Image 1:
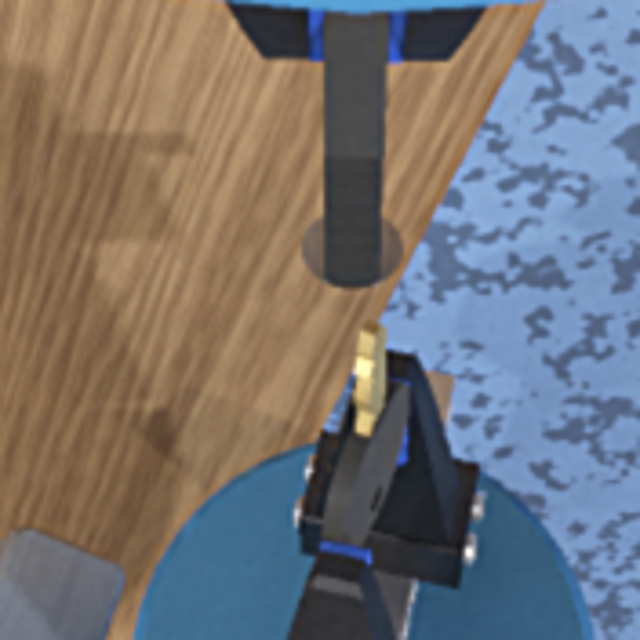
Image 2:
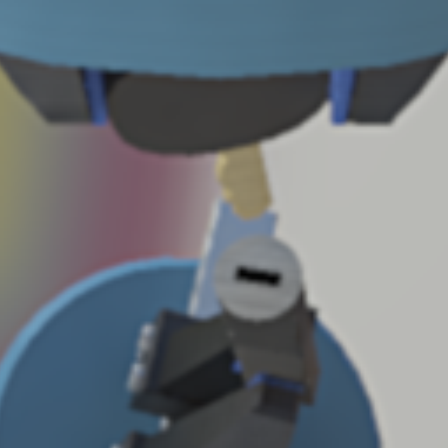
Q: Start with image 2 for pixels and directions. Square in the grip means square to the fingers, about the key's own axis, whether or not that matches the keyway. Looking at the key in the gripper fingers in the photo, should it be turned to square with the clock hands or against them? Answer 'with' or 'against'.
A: with

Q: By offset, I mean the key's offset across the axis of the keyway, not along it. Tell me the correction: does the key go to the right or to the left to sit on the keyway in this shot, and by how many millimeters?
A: To the left, 1.1 millimeters

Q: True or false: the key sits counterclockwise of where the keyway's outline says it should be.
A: True.

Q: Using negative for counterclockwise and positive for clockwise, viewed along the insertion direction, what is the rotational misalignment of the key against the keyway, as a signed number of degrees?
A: -23°

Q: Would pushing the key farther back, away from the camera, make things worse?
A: Yes

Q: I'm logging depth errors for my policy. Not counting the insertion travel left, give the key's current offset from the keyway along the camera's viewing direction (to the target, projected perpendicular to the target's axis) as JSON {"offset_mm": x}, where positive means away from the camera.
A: {"offset_mm": 2.2}

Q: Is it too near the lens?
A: No
